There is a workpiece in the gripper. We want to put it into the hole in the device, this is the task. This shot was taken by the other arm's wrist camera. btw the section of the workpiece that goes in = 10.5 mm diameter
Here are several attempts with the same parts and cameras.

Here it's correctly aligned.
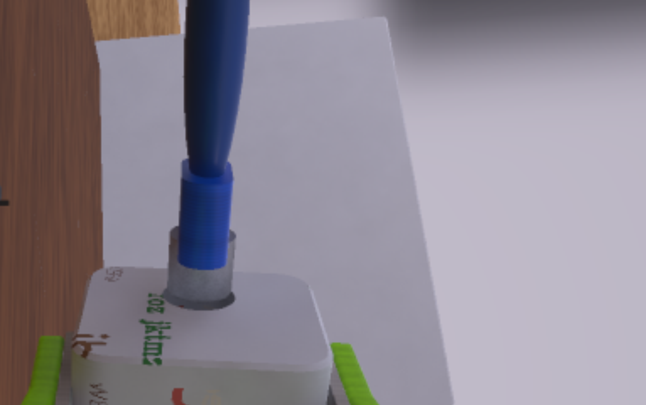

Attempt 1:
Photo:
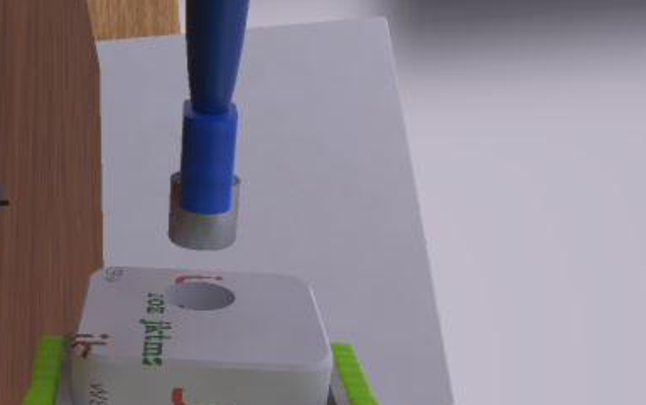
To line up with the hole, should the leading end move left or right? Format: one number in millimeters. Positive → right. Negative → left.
+0.1
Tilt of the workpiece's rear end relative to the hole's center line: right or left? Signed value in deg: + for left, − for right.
0
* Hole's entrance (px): x=198, y=295
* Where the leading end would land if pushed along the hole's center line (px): x=197, y=302
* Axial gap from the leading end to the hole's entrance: 10.5 mm

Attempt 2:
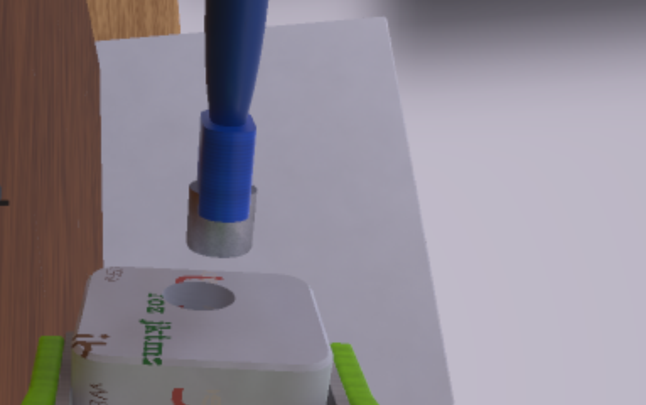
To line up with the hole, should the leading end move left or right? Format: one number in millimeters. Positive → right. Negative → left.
-2.7
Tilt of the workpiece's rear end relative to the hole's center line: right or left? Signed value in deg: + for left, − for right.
0
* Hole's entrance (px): x=198, y=295
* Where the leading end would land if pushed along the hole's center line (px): x=215, y=295
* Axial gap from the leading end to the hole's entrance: 8.4 mm

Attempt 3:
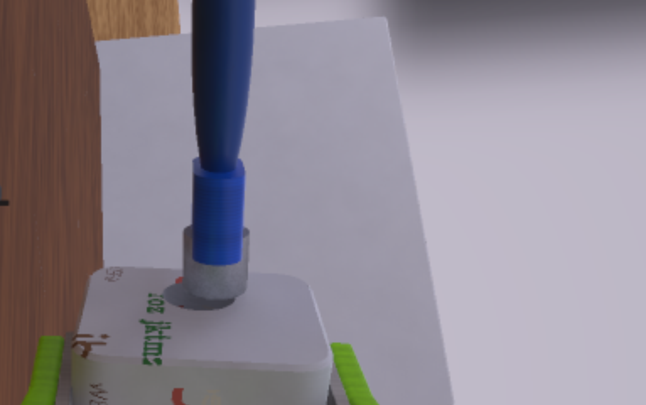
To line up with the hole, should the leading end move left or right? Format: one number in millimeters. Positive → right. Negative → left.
-2.5
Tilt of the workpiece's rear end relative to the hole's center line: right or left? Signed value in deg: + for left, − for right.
+2
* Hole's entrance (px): x=198, y=295
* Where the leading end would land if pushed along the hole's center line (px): x=214, y=297
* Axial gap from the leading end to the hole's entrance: 1.5 mm

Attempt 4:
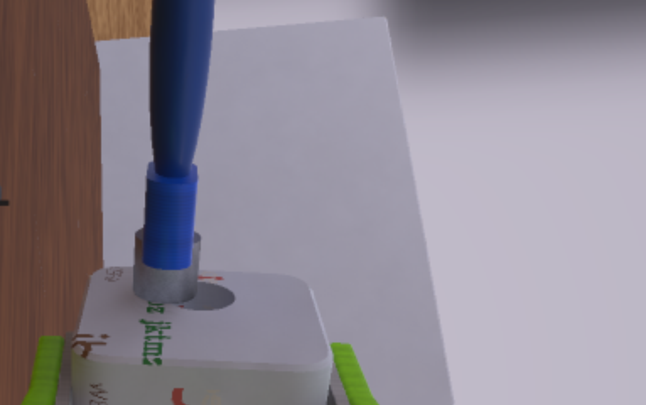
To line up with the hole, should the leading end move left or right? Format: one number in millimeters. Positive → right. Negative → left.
+5.6
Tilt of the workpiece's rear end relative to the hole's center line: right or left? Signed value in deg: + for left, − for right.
-1
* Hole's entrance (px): x=198, y=295
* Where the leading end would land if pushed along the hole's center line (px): x=164, y=294
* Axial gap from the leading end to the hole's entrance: 0.4 mm

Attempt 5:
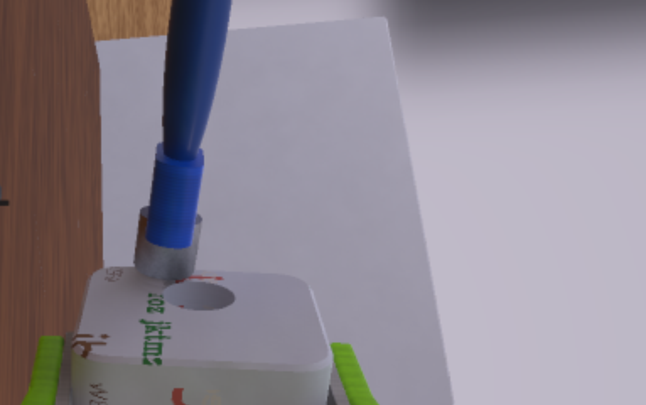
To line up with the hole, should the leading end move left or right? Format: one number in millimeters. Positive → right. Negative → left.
+6.1
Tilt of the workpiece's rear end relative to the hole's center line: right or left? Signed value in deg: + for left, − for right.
-5
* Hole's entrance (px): x=198, y=295
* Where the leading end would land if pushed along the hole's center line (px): x=163, y=274
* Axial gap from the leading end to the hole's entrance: 1.1 mm

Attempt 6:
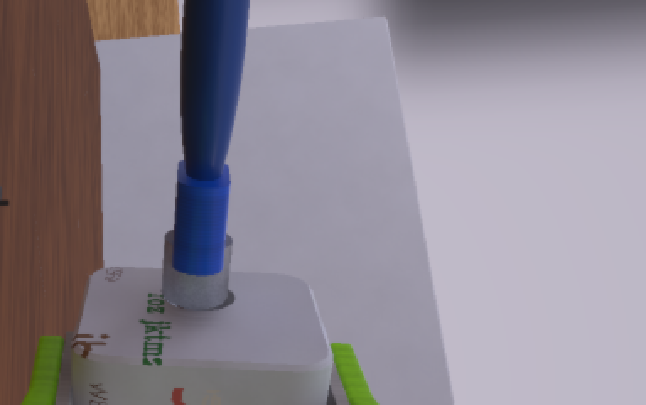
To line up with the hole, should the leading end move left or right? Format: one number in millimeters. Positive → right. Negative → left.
+0.7
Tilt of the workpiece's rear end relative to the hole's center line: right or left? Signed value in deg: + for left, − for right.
-1
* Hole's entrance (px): x=198, y=295
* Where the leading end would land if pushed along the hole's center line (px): x=193, y=306
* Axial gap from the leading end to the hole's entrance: 1.8 mm
